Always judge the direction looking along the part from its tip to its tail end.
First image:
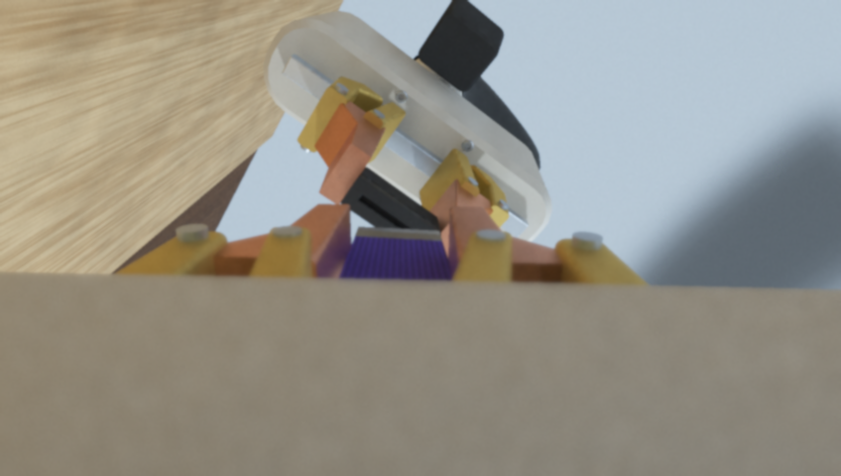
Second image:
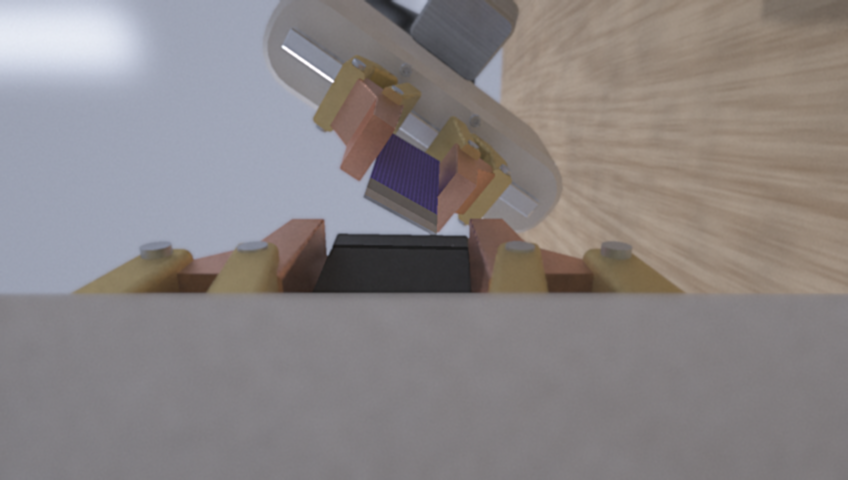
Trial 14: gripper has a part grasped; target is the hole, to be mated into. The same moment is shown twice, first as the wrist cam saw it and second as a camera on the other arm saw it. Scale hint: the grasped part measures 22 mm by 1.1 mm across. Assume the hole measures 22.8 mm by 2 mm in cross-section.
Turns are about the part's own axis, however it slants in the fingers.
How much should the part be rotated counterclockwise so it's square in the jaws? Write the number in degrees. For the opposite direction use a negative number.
-3
